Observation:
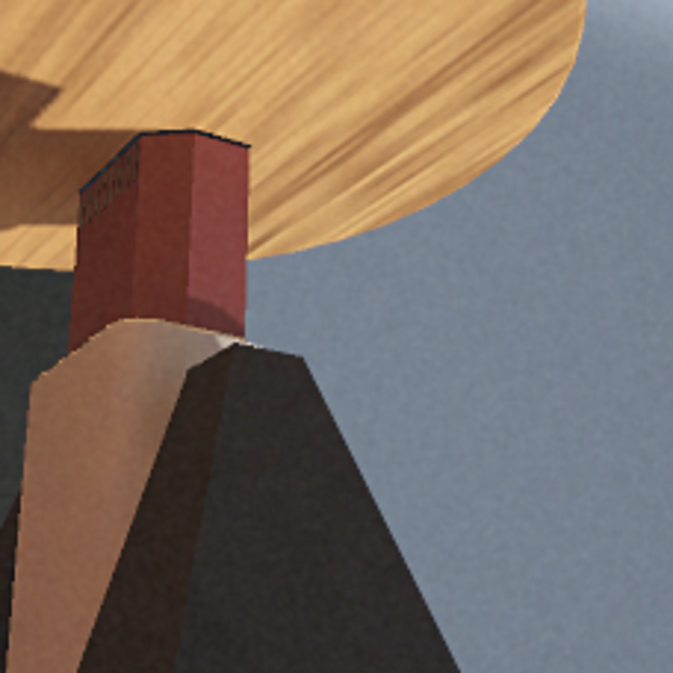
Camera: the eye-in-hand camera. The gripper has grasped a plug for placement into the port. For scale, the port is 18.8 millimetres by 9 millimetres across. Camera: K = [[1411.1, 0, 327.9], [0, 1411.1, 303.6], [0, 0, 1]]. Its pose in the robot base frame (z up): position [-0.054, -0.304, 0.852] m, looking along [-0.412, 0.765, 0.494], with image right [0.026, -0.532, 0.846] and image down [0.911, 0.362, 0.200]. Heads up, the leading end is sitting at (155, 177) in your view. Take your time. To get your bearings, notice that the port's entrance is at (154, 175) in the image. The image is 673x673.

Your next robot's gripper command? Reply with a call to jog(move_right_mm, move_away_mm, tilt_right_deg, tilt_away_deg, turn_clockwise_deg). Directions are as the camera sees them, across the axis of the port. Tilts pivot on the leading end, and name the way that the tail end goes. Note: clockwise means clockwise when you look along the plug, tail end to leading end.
jog(0.0, 0.1, 0, 0, 0)
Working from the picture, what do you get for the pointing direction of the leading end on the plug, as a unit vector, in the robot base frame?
[-1.00, -0.05, 0.00]
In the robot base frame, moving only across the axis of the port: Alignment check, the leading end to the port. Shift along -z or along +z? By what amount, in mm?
0.0 mm
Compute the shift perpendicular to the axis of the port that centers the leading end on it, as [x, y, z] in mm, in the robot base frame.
[0.0, 0.1, 0.0]
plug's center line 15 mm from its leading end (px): (146, 337)
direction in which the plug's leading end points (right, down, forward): [0.00, -0.93, 0.38]
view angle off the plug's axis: 63°
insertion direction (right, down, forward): [0.00, -0.93, 0.37]
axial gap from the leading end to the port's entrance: 0.2 mm
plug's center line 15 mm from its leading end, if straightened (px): (146, 337)
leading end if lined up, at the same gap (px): (154, 177)
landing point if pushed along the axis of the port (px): (155, 175)
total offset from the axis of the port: 0.1 mm
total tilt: 0°
